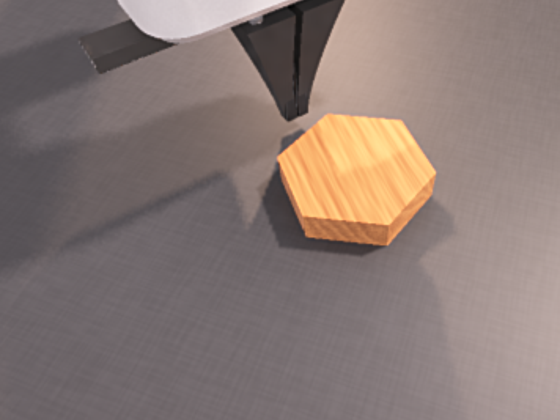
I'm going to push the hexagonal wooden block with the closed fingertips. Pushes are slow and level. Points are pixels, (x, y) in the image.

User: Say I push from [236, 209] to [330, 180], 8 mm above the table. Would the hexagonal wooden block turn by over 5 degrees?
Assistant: No.
